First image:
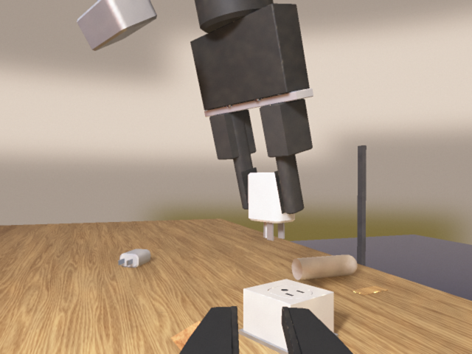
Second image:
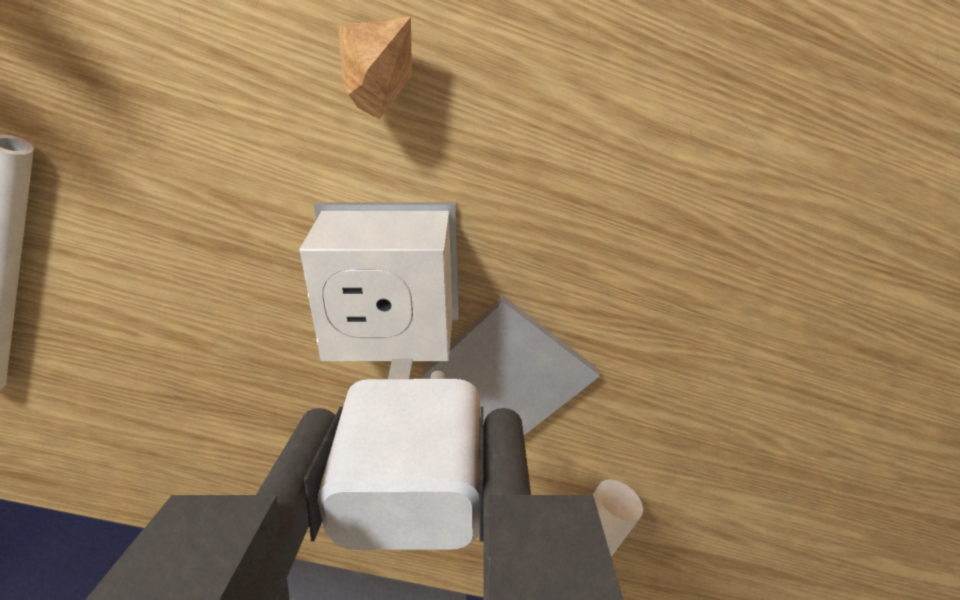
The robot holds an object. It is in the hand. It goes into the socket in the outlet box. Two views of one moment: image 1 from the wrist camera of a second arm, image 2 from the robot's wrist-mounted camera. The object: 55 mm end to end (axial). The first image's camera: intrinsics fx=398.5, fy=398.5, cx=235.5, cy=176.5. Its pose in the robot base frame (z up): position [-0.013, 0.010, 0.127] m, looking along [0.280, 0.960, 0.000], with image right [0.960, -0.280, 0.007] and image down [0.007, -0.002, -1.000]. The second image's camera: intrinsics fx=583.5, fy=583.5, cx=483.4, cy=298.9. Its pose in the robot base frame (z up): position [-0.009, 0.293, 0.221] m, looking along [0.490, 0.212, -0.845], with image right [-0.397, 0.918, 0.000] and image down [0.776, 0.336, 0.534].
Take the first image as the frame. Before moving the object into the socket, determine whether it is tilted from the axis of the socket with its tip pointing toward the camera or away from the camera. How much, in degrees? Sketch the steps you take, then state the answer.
If it were straight, the object would be seen about 81° from end-on
It's seen about 81° from end-on
Its tail end leans 81 - 81 = 0°
Answer: 0°
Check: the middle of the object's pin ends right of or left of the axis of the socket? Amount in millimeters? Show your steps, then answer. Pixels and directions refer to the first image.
Tip at (271, 238), socket at (290, 291)
Gap along the axis ≈ 38.9 mm
Pushed straight in, it lands at (271, 285)
Its miss has a component of 18.9 px left
Scale that way ≈ 1.23 px/mm
Offset = 18.9 / 1.23 = 15.4 mm
Answer: 15.4 mm left
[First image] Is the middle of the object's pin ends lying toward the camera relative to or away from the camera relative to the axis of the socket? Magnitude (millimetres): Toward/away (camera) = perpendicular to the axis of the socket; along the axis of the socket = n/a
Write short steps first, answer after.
The first image: tip at (271, 238), socket at (290, 291)
The second image: tip at (419, 375), socket at (368, 305)
Let g be the gap along the axis, d the offset away from the first image's camera, and s the offset to the right in the first image
s ≈ -15.3 mm
In the first image it looks 42.0 mm out along the axis: 0.96 g + 0.27 d + 0.01 s = 42.0
In the second image it looks 22.1 mm across the axis (right is positive): 0.9 d - 0.44 s = 22.1
Solving: g = 39.1 mm, d = 17.1 mm
Answer: 17.1 mm away
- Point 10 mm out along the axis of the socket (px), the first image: (290, 279)
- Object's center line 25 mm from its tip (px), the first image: (271, 208)
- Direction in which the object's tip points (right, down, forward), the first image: [0.01, 1.00, 0.01]
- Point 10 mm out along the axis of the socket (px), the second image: (363, 320)
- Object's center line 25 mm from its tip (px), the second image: (412, 431)
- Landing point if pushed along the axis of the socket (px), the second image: (429, 309)
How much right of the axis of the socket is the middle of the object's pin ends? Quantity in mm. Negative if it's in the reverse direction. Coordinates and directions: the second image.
22.6
